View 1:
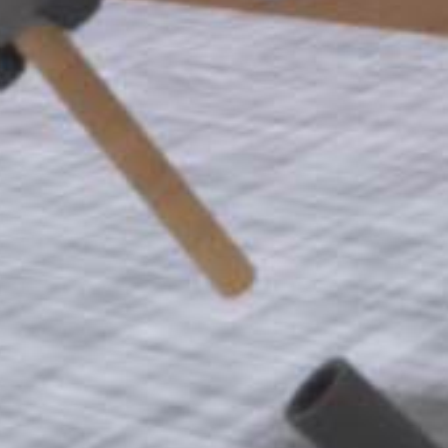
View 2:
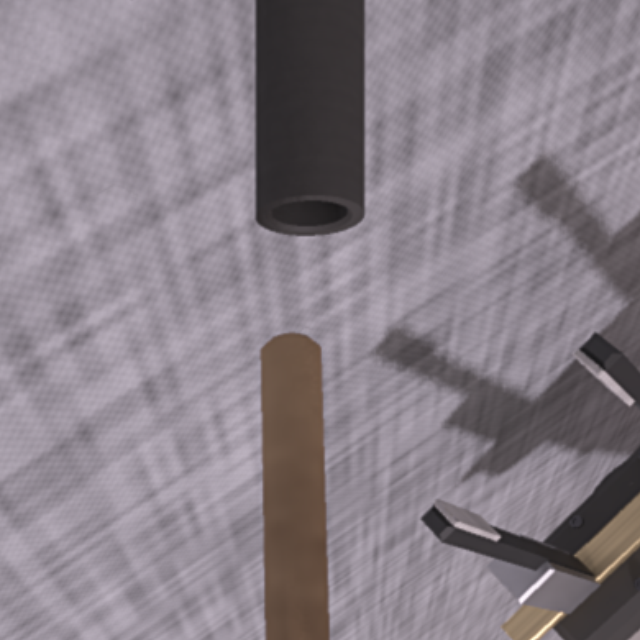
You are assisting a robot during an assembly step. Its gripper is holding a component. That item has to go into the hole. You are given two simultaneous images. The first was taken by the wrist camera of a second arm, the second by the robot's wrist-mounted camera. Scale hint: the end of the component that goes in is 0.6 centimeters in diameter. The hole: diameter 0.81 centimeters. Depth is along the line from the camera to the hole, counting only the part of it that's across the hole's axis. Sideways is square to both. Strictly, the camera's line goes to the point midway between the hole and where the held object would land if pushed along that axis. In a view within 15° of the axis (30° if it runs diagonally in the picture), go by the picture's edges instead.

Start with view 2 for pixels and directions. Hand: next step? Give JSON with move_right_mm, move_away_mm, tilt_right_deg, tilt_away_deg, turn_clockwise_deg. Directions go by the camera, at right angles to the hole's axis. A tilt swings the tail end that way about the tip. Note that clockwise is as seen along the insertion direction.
{"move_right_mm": 1.9, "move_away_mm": 7.0, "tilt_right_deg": -1, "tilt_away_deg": 10, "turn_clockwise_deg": 0}
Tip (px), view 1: (244, 289)
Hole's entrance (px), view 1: (315, 389)
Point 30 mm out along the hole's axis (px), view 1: (153, 240)
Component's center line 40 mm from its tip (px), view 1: (50, 51)
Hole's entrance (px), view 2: (309, 216)
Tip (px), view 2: (290, 341)
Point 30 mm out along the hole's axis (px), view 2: (309, 501)
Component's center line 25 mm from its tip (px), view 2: (296, 596)
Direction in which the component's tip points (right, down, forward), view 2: [-0.01, -0.98, 0.19]
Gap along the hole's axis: 15 mm
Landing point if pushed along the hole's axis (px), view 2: (290, 190)
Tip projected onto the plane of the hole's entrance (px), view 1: (320, 360)
